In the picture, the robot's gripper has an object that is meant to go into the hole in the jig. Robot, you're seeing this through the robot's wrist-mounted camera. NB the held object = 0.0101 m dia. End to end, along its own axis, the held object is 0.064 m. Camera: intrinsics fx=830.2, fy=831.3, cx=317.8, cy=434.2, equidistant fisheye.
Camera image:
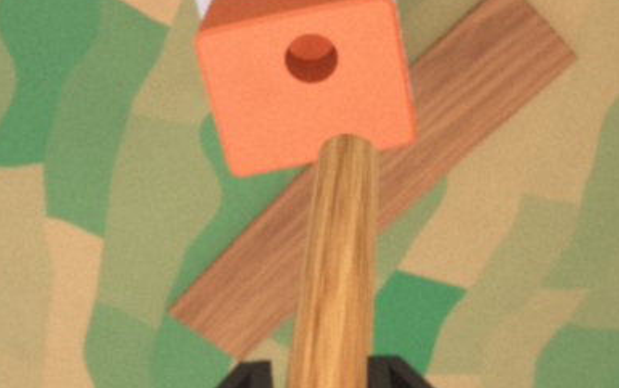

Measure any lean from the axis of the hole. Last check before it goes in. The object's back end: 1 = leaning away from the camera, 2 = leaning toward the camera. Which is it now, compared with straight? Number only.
1
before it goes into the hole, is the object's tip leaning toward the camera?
yes
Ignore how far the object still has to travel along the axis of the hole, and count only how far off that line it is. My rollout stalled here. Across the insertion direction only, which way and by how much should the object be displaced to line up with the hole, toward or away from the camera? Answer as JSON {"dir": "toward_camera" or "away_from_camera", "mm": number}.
{"dir": "toward_camera", "mm": 5.8}
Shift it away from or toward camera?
Toward
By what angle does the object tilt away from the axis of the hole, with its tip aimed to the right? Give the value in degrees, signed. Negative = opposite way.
+7
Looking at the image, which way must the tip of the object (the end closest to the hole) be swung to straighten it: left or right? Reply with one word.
left
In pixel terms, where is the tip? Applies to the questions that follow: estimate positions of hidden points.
[348, 159]
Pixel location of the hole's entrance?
[311, 58]
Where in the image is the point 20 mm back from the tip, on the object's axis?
[341, 233]
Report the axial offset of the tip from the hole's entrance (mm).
40.1
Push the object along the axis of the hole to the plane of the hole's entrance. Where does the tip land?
[336, 82]
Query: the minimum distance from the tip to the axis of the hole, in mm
7.4
